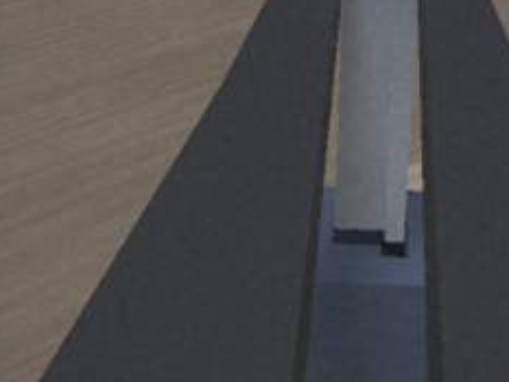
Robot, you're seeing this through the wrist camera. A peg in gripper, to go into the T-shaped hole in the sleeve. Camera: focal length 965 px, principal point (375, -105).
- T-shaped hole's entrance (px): (370, 232)
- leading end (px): (368, 223)
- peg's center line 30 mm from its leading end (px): (378, 18)
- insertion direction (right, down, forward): [-0.04, 0.97, 0.24]
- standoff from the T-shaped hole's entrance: 4 mm
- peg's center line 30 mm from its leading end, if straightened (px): (377, 18)
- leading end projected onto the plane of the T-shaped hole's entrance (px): (367, 248)
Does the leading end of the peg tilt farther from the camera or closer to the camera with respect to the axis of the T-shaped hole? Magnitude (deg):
0°
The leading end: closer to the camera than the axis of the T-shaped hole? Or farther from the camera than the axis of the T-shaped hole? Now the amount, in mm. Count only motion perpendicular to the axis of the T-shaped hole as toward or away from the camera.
closer, 4 mm
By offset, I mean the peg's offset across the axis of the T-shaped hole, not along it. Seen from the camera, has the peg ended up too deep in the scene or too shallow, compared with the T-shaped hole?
Too shallow
